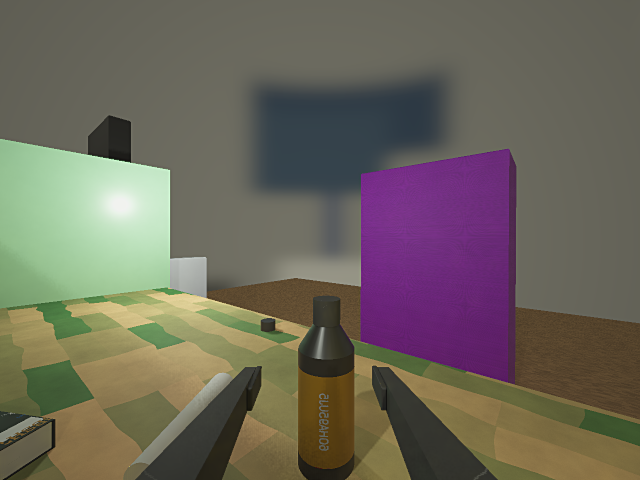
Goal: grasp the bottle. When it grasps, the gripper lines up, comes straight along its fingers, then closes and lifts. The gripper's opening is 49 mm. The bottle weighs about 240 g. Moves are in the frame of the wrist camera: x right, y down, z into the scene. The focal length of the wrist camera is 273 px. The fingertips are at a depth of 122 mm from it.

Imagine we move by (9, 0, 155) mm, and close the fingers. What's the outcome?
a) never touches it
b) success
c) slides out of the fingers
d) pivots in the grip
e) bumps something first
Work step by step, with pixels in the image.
Open fingertips: (303, 299) and (351, 299)
Their height above the table: 165 mm
Way in: clear.
The fingers overlap it by 12 mm from their tips.
Width at the pads: 26 mm
Once gripped, the pads press on it about 10° from head-on.
Weight: about 240 g
Center of mass: (326, 392)
The pads can hold that.
Answer: b
